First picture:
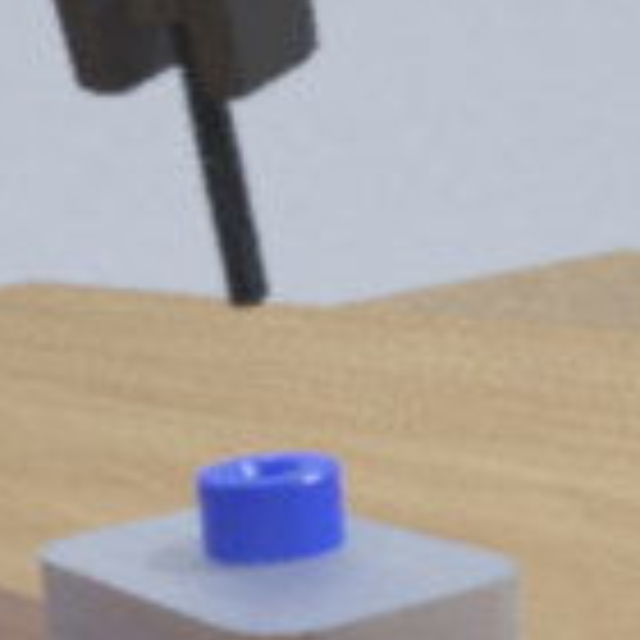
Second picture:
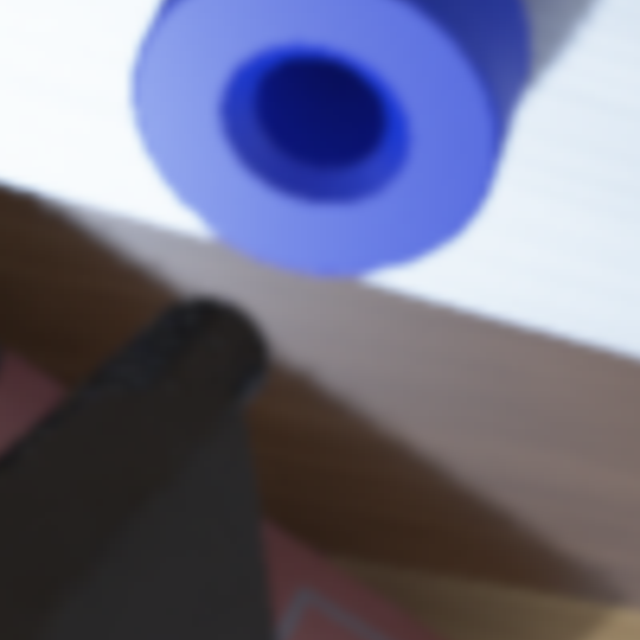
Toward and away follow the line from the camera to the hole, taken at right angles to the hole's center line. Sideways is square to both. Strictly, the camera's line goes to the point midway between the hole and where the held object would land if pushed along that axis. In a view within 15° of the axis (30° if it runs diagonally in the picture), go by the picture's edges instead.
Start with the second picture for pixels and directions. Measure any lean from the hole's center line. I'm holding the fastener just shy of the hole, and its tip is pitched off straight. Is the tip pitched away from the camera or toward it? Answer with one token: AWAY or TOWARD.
AWAY
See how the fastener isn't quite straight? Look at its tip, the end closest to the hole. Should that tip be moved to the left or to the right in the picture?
Left
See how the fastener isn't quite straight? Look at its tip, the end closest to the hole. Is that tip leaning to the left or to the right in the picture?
Right
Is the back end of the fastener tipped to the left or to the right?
left
